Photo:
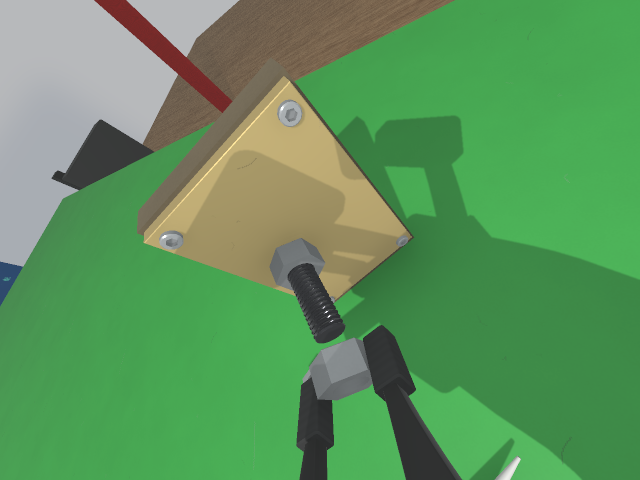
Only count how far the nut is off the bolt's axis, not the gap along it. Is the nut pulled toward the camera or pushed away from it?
pushed
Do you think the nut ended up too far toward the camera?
No
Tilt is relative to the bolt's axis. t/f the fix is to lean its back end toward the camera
false
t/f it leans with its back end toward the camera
true
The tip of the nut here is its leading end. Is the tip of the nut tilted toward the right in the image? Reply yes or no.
yes
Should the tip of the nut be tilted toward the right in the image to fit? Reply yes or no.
no
